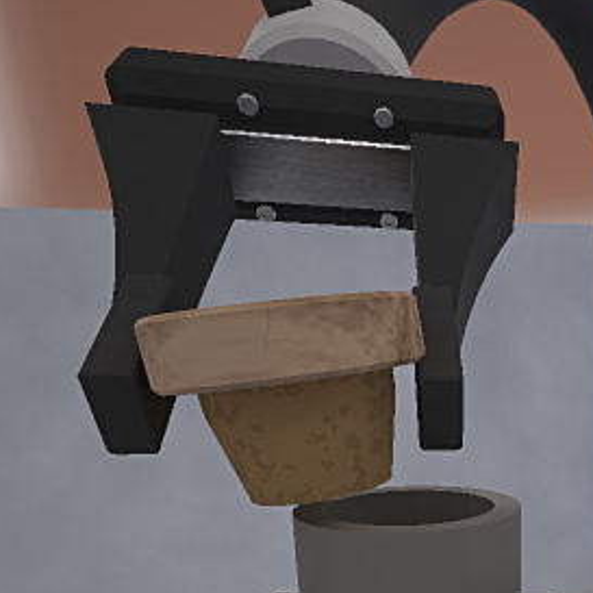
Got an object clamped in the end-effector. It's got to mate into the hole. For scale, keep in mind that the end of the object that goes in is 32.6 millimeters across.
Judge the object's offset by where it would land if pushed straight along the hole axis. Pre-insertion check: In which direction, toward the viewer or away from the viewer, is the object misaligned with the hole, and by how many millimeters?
Toward the viewer, 4.1 mm
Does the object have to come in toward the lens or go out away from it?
out
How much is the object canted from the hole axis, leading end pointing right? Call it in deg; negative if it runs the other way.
8
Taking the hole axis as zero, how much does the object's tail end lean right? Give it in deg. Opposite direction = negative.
-8
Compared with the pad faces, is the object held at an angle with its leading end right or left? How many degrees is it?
right, 8 degrees
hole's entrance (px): (410, 506)
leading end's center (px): (323, 487)
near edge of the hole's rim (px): (416, 525)
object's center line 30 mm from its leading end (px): (285, 321)
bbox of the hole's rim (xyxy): [322, 490, 494, 525]
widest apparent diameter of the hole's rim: 173 px
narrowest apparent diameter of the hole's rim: 35 px
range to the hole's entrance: 15.4 cm
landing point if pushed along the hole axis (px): (325, 514)
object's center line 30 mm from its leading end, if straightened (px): (311, 320)
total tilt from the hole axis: 8 degrees
